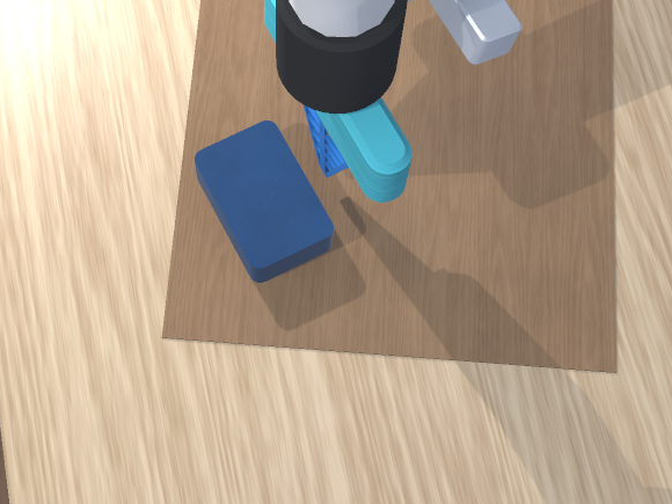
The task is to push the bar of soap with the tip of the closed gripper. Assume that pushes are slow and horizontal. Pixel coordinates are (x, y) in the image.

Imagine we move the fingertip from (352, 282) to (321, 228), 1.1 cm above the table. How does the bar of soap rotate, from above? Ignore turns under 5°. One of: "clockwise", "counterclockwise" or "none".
counterclockwise
